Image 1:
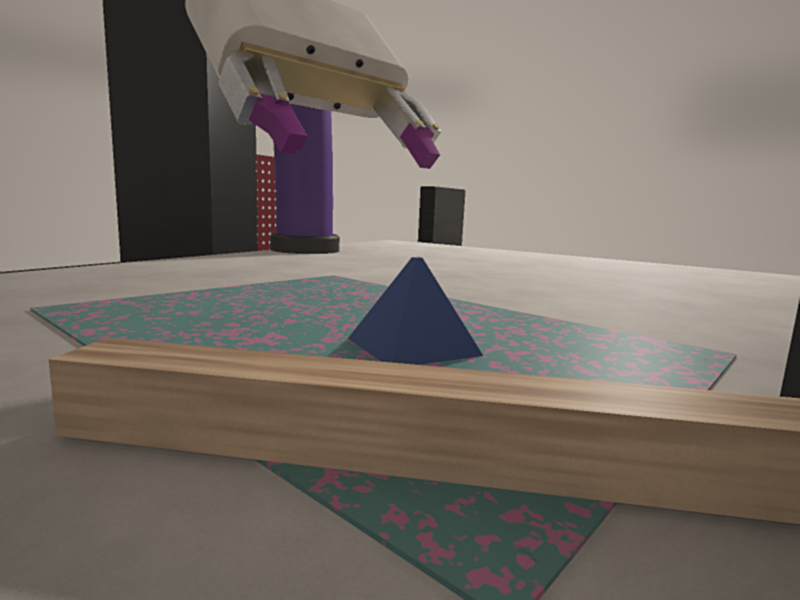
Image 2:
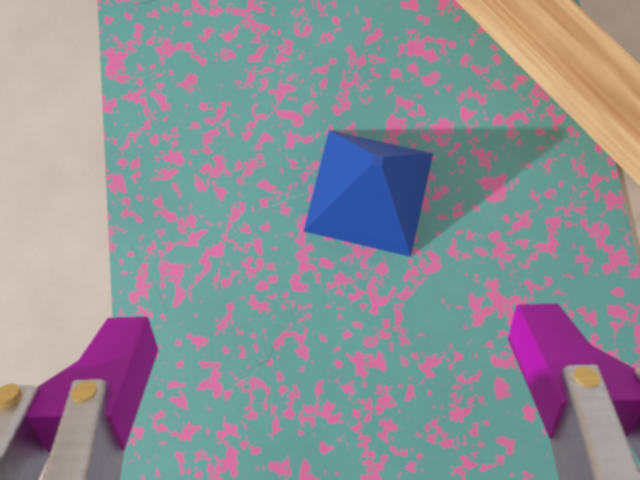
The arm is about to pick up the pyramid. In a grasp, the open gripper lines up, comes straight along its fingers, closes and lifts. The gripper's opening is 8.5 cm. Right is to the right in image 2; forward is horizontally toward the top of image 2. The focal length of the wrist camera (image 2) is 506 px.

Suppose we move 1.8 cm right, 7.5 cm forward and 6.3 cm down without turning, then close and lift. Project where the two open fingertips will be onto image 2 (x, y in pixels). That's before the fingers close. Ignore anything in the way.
(268, 132) and (489, 124)

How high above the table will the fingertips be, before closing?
2.9 cm

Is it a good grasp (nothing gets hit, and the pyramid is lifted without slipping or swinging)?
No.

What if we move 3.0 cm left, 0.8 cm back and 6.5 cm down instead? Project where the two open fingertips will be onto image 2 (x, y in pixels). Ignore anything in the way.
(133, 353) and (367, 346)

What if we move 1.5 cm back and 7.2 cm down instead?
(218, 372) and (446, 365)
